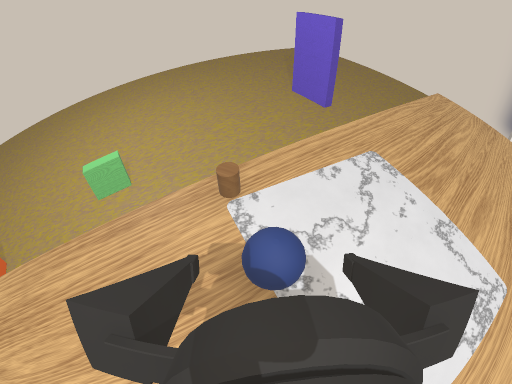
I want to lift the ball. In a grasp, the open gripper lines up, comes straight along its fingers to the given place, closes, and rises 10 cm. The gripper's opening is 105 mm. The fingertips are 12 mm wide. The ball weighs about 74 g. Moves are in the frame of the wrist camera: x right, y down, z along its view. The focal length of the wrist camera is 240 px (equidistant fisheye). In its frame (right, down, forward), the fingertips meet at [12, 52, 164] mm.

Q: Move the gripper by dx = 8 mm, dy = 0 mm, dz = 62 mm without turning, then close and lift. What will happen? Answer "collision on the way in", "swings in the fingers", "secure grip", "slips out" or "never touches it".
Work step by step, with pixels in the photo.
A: Open fingertips: [222, 245] and [329, 244]
Their height above the table: 38 mm
Way in: clear.
The fingers overlap it by 33 mm from their tips.
Width at the pads: 59 mm
Once gripped, the pads press on it about 15° from head-on.
Weight: about 74 g
Center of mass: [273, 258]
The pads can hold that.
Answer: secure grip

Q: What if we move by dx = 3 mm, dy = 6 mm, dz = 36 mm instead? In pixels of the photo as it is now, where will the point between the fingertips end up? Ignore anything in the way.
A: [272, 260]

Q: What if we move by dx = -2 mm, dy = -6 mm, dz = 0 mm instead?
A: [269, 257]

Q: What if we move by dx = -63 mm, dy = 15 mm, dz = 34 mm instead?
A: [197, 268]

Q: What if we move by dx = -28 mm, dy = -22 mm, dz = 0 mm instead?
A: [232, 234]

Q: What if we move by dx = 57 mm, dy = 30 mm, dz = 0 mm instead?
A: [344, 298]

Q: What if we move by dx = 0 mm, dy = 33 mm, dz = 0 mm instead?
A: [271, 306]

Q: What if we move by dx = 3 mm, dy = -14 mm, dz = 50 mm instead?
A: [272, 233]

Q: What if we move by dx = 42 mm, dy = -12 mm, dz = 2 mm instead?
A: [329, 246]
